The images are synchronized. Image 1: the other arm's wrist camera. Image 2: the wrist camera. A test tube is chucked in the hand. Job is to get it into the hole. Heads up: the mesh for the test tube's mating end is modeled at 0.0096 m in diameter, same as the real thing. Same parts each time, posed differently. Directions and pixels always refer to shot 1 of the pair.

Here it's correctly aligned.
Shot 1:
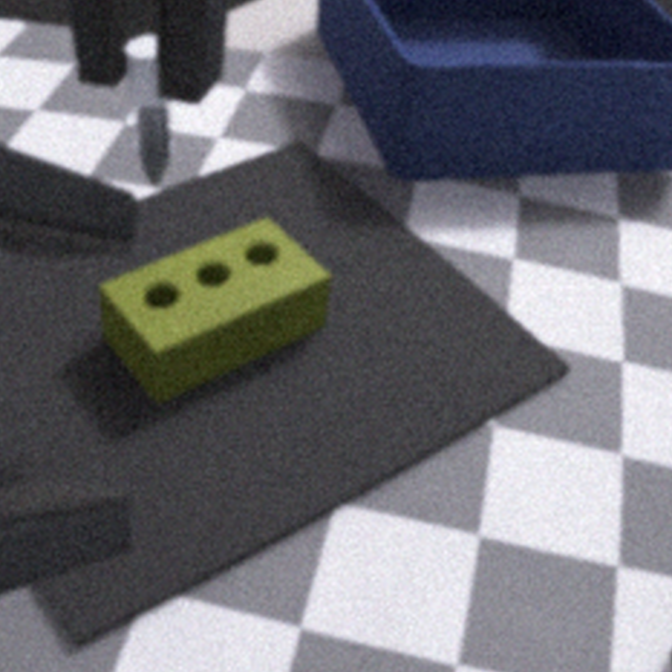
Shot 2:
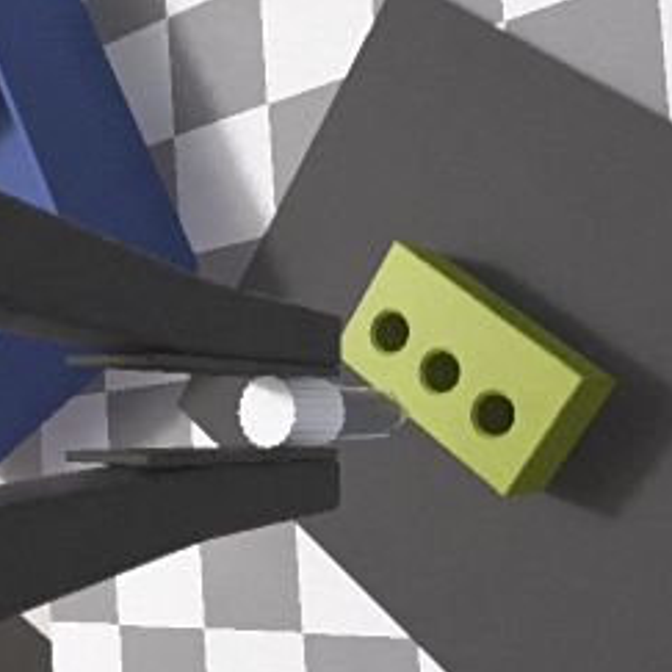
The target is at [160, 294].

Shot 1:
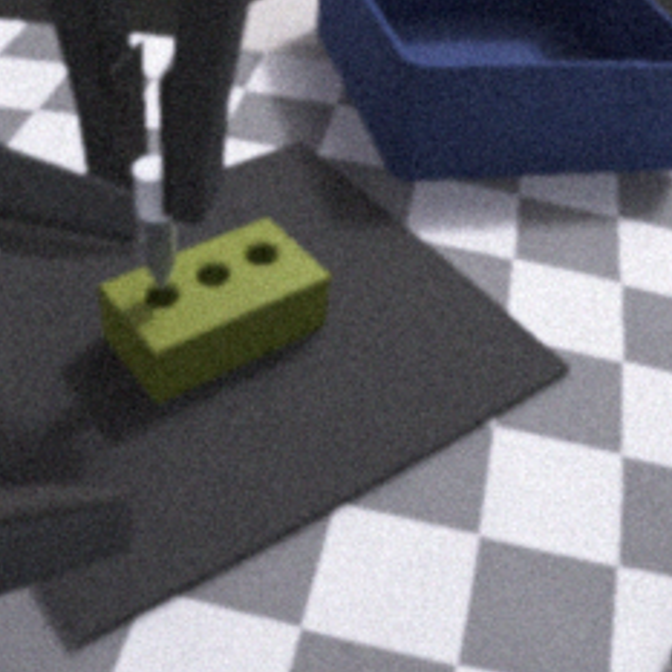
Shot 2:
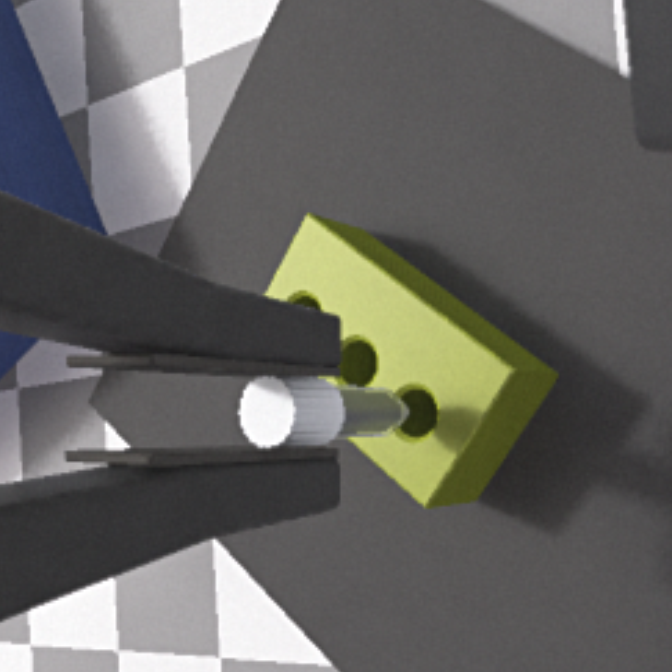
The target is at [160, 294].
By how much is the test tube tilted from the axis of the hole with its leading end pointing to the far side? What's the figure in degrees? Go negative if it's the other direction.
-0.2
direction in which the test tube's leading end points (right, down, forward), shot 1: [0.02, 0.68, 0.73]
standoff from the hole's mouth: 0.32 cm

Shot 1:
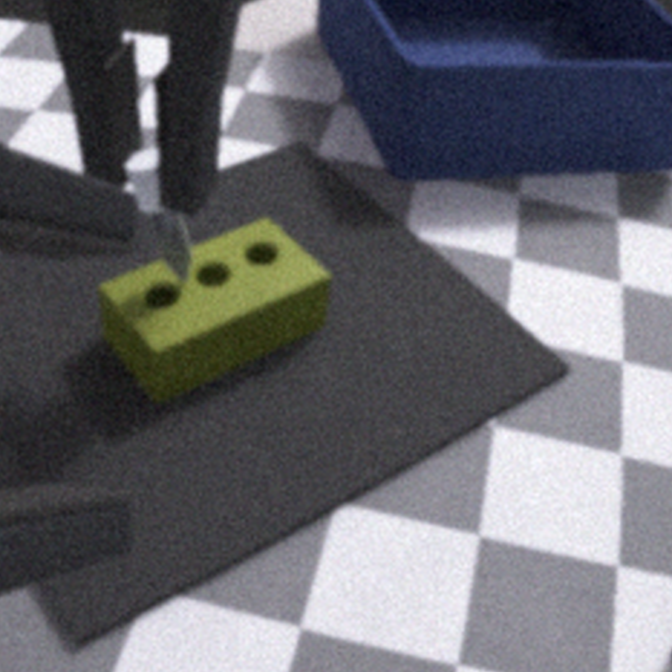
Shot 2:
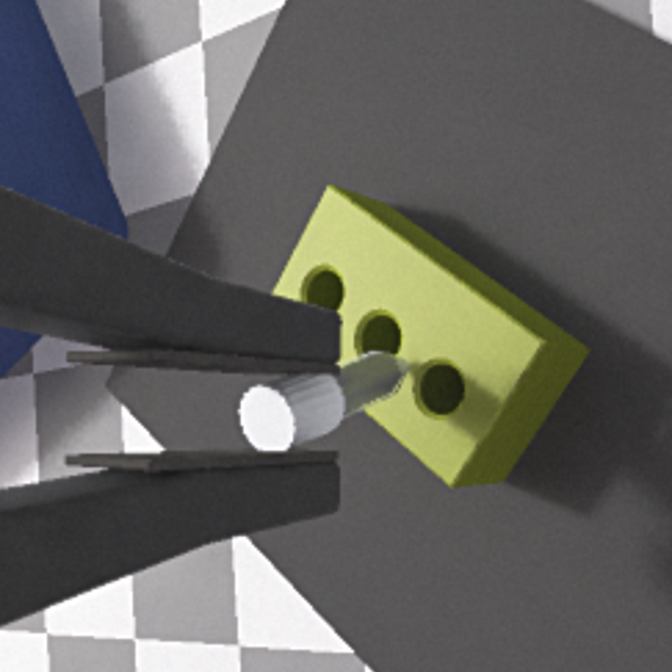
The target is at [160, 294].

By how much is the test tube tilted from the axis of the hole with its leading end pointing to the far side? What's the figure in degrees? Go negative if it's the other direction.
-7.0
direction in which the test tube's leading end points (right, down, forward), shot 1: [0.26, 0.74, 0.63]
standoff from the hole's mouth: 0.12 cm

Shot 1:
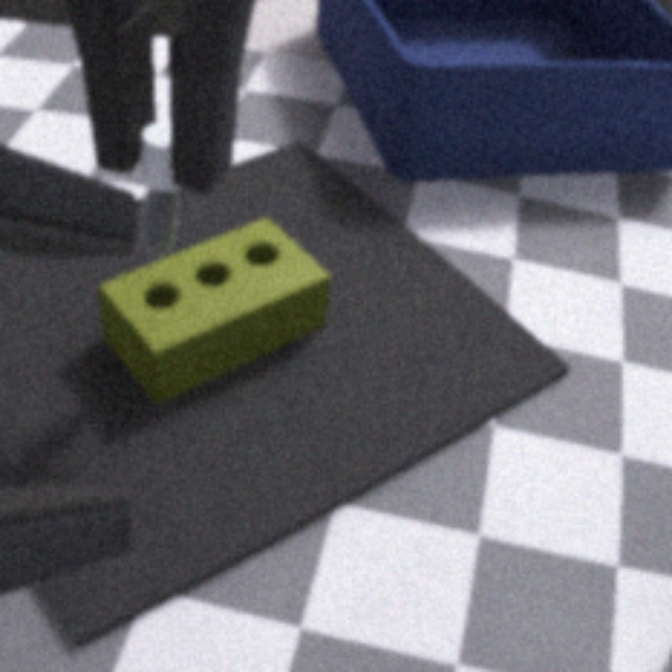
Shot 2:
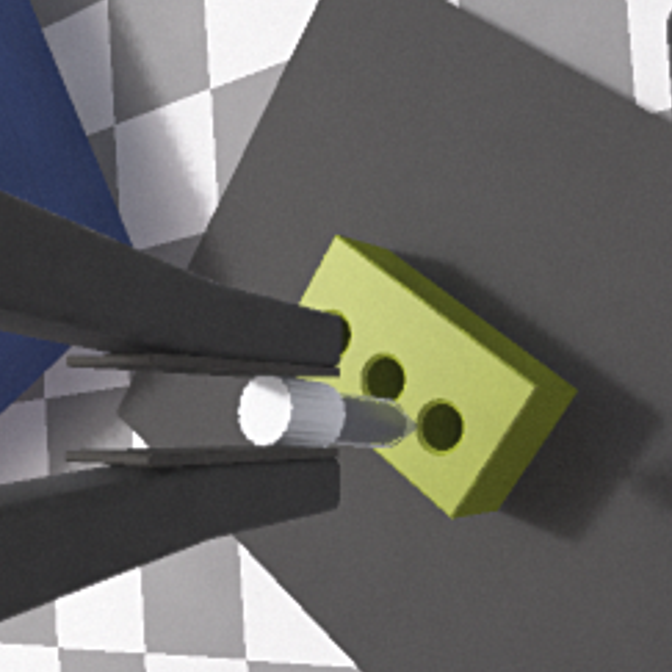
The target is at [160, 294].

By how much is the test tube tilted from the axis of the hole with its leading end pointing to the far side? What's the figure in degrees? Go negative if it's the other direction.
-1.1
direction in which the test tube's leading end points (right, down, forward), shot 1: [-0.07, 0.70, 0.71]
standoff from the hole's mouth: 1.46 cm

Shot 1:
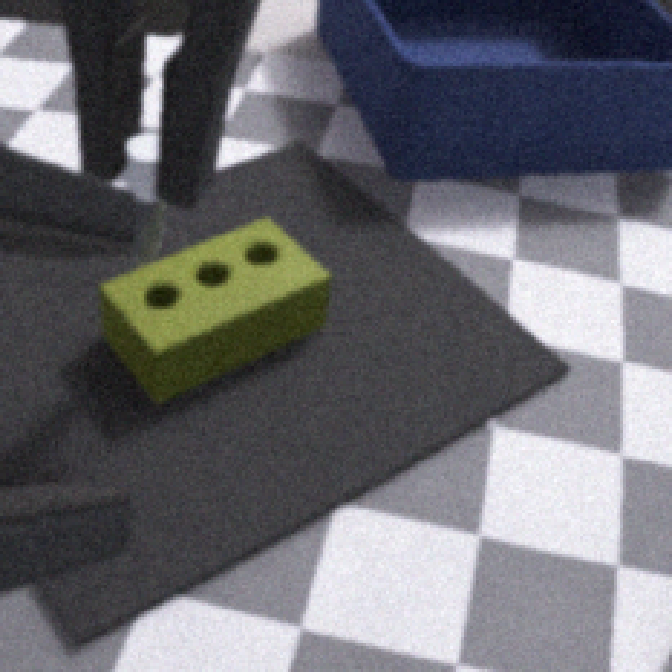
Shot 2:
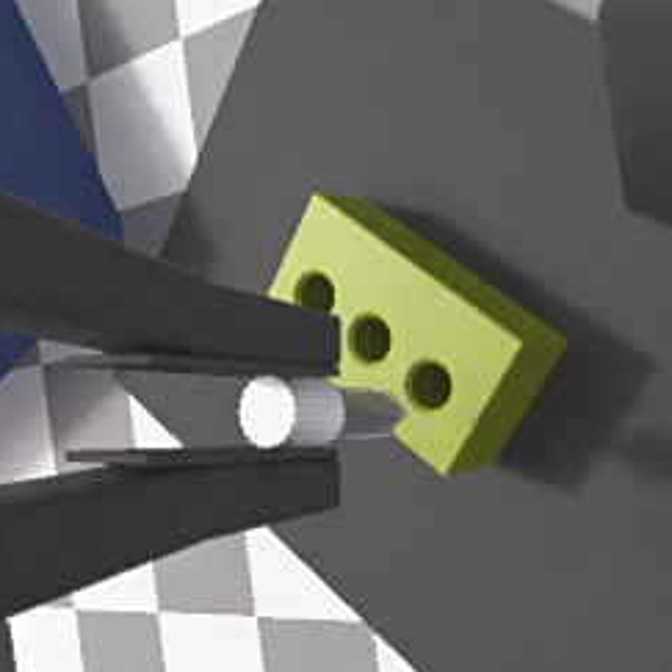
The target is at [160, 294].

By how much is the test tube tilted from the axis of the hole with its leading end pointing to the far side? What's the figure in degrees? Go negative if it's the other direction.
3.5
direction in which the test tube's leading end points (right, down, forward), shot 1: [-0.07, 0.64, 0.77]
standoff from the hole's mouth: 1.12 cm
